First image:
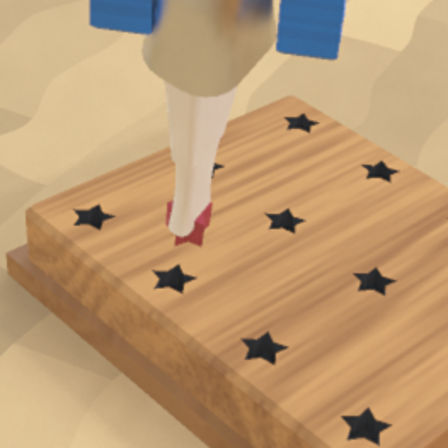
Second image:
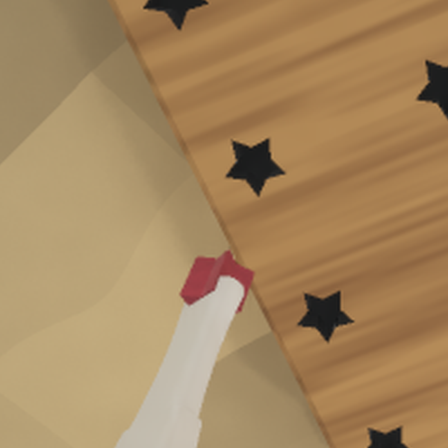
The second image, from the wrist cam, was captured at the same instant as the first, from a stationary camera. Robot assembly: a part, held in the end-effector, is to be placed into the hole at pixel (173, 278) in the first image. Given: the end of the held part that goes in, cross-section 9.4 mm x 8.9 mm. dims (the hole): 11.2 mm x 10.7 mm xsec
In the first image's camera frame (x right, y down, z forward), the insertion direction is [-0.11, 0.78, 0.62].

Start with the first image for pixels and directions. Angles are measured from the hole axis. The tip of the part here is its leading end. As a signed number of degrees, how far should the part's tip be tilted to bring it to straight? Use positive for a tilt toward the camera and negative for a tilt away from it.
+22°

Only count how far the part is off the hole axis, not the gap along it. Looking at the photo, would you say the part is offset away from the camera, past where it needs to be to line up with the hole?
No

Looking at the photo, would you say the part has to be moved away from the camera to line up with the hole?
Yes

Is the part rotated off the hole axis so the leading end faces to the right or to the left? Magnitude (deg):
2° left

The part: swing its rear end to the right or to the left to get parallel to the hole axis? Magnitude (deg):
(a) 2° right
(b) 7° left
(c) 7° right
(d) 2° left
d

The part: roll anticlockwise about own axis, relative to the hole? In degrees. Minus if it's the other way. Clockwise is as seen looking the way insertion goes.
15

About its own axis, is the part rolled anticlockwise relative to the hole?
Yes
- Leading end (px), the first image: [187, 231]
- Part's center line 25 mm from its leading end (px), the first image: [195, 166]
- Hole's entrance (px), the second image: [254, 165]
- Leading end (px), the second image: [225, 270]
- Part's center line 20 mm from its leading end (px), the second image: [188, 361]
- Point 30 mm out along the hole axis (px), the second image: [216, 209]
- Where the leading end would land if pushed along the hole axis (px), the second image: [252, 229]
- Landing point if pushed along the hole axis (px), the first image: [184, 311]
